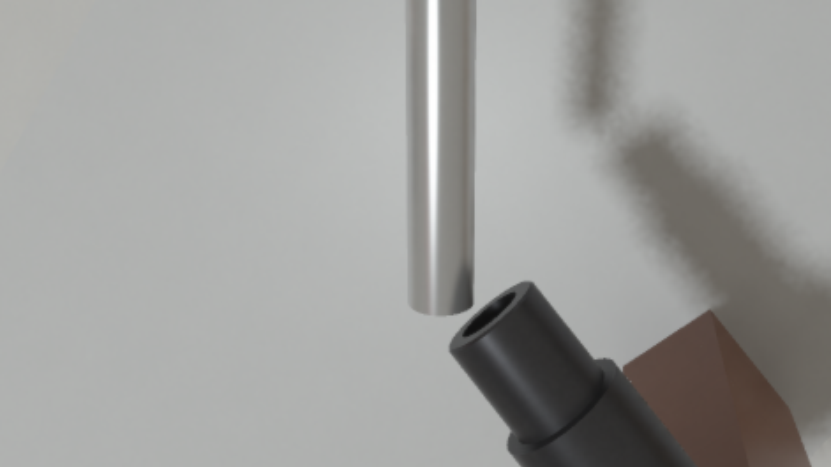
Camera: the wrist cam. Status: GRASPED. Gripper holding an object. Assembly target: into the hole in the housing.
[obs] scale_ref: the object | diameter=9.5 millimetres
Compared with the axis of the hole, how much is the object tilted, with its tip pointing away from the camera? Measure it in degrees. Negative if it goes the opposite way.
+21
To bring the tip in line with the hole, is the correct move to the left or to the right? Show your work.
Tip at (440, 301), hole at (489, 314)
Gap along the axis ≈ 5.4 mm
Pushed straight in, it lands at (464, 331)
Its miss has a component of 30.3 px to the left
Scale that way ≈ 7.09 px/mm
Offset = 30.3 / 7.09 = 4.3 mm
Final answer: right
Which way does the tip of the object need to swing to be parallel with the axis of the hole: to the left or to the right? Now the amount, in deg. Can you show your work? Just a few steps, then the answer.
Tip at (440, 301)
30 mm back along its center line: (440, 96)
If it were straight, that would be at (311, 137)
The difference has a component of 123.3 px to the right
At about 7.12 px/mm, that's 123.3 / 7.12 = 17.3 mm
Its tail end leans asin(17.3 / 30) = 35° that way, so its tip points to the left
Final answer: right, 35°
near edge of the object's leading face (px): (443, 315)
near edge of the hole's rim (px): (494, 319)
